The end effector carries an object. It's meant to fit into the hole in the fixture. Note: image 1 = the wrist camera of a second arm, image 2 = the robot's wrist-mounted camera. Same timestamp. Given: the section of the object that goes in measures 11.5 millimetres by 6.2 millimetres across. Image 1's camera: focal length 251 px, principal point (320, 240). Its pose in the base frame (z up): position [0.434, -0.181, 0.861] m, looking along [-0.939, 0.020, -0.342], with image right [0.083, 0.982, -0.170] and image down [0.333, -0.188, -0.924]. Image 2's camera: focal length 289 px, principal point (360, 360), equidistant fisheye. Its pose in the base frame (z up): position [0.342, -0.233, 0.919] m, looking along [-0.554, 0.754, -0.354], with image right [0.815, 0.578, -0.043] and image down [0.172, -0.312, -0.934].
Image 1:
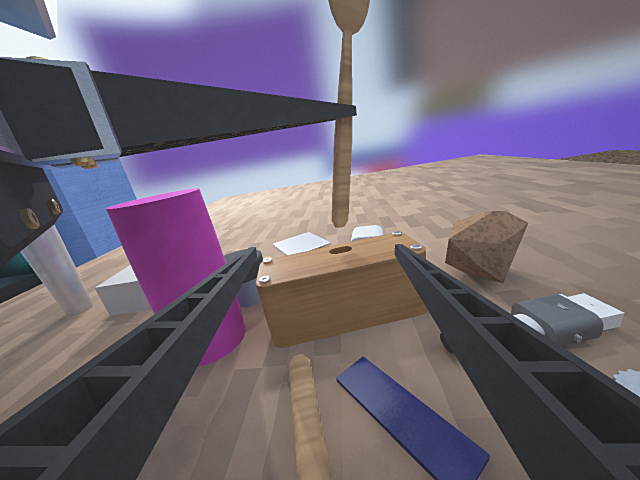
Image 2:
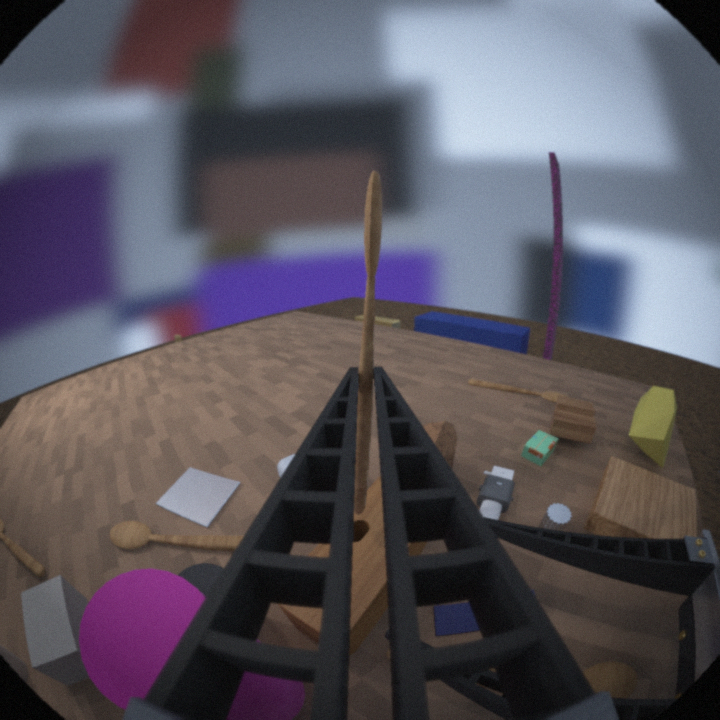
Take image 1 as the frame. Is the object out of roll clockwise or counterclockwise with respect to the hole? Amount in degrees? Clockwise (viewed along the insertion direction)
counterclockwise, 26 deg

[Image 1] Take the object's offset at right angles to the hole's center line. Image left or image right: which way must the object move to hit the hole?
Image left

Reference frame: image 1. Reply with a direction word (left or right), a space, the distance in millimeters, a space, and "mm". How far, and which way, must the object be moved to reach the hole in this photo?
left 2 mm

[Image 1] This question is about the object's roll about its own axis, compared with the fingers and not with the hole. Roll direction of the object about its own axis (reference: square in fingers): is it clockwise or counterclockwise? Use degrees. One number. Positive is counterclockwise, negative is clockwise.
-6

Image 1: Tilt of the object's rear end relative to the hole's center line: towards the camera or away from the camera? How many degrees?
away, 2 deg

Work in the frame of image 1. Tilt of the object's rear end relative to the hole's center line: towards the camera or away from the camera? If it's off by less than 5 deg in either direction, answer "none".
none

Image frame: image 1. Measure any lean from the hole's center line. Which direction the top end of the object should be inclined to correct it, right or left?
It should be inclined to the left.
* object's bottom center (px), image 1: (339, 226)
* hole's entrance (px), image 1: (340, 250)
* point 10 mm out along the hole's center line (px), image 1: (338, 235)
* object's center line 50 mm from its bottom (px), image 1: (343, 139)
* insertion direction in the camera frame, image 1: [0.17, 0.92, 0.34]
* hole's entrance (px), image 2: (357, 530)
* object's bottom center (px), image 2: (358, 509)
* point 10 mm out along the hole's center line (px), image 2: (356, 519)
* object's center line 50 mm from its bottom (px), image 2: (364, 409)
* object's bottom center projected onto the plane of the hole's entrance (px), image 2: (360, 529)
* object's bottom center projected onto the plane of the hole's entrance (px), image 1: (343, 249)

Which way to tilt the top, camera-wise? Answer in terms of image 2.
Toward the camera.

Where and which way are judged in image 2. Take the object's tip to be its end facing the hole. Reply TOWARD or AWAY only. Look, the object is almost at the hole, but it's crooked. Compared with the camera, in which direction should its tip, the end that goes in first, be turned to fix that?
AWAY
